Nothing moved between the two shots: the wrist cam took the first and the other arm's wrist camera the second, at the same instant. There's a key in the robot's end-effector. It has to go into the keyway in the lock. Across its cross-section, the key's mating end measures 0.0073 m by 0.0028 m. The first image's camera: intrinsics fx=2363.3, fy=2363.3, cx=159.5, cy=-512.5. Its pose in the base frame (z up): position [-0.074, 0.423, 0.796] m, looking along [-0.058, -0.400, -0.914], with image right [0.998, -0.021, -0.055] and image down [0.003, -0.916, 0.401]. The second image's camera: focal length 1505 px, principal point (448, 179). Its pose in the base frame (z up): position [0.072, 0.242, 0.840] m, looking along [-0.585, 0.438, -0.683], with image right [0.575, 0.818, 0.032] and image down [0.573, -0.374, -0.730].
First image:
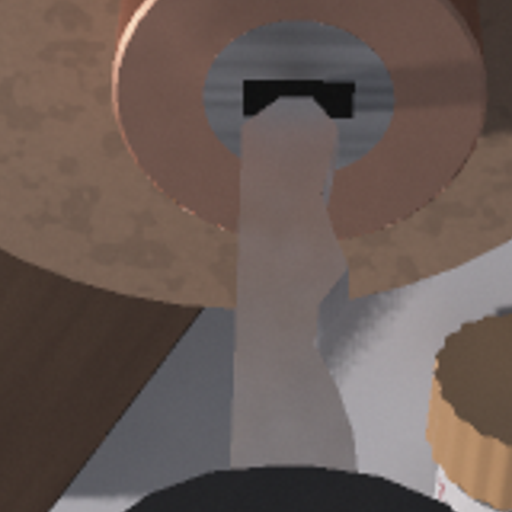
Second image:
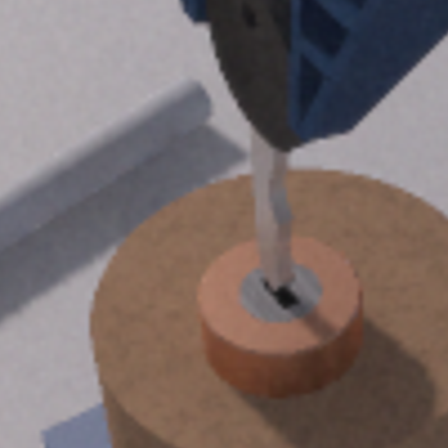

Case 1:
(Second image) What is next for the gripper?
It's lined up and straight, so slide it straight in.
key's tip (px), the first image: (296, 114)
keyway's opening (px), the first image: (298, 98)
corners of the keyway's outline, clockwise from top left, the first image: (242, 78), (354, 80), (353, 118), (243, 116)
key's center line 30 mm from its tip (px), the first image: (295, 451)
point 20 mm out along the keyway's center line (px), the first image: (298, 305)
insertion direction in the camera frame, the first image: [0.05, -0.40, 0.91]
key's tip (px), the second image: (279, 284)
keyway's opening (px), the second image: (280, 291)
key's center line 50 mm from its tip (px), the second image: (262, 33)
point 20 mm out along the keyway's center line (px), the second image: (274, 201)
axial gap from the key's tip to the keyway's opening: 2 mm
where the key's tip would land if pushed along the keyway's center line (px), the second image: (279, 291)
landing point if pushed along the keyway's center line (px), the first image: (296, 98)
